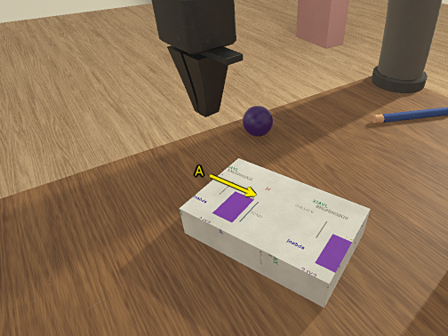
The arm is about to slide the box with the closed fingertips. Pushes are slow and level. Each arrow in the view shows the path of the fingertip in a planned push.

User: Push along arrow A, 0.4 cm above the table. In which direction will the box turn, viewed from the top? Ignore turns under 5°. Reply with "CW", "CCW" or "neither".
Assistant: CW
